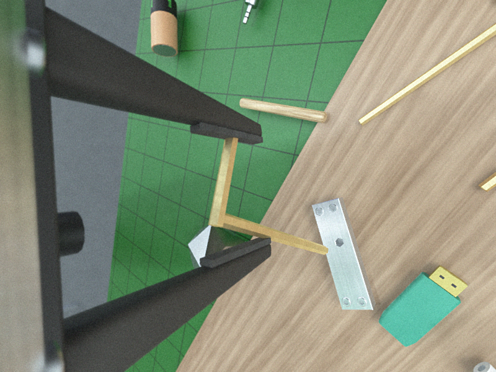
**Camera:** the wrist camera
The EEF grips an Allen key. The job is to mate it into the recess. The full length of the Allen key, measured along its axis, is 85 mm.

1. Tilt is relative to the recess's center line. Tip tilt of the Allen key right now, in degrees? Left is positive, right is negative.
-5.9°
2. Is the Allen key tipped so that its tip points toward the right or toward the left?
Its tip points toward the right.
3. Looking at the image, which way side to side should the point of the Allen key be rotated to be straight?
Left
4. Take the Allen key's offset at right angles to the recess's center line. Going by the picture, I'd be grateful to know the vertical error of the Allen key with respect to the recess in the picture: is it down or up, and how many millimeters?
Up, 1.5 mm
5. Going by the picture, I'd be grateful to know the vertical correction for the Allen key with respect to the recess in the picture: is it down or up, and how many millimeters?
Down, 1.5 mm
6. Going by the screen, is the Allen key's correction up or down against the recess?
The correction is down on the screen.
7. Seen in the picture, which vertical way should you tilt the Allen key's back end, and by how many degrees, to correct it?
Down, 19.6°
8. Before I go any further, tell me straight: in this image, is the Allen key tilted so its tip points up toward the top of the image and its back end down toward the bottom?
No
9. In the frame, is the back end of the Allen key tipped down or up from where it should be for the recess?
up
